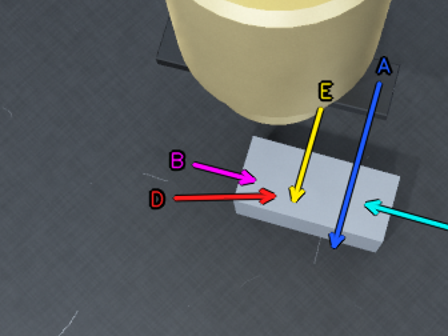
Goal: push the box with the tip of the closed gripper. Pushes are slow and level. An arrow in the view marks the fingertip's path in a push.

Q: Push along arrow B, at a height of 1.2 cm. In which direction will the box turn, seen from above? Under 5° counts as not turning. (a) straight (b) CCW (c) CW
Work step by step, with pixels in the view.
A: The push goes from (194, 164) to (252, 180).
In the view, it goes mostly right.
The center of mass is at (315, 195).
The push's line passes through the center of mass.
Pushing right, through the center of mass, slides it with almost no turn.
Answer: a
